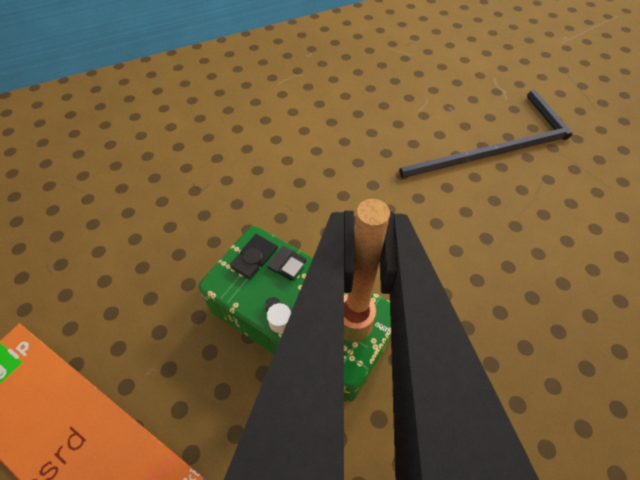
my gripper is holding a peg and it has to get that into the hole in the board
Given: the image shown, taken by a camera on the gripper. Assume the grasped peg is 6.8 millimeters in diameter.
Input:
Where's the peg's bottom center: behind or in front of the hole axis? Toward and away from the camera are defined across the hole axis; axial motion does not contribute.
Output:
behind
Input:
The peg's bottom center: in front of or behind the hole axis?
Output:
behind
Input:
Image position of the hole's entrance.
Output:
[356, 310]
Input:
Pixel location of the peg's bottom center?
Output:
[358, 301]
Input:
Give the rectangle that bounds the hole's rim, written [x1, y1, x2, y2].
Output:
[342, 297, 370, 323]
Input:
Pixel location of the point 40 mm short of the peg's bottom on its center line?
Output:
[371, 223]
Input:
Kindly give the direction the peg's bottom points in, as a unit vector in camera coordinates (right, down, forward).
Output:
[0.00, 0.54, 0.84]
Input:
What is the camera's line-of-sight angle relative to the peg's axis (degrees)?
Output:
25 degrees
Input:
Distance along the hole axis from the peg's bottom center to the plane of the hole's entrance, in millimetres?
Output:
3.0 mm
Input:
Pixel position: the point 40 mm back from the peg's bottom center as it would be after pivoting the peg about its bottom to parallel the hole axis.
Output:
[371, 222]
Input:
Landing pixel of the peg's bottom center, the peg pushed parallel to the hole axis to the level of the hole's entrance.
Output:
[357, 305]
